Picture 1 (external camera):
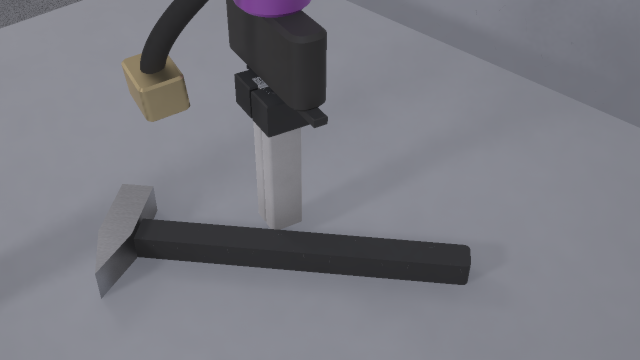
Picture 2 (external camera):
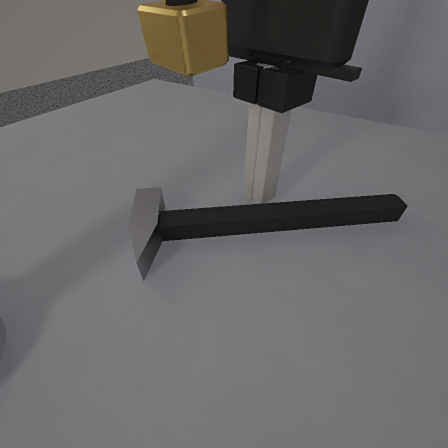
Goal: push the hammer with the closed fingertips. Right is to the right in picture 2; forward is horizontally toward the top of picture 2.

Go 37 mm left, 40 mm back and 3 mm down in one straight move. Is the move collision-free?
No
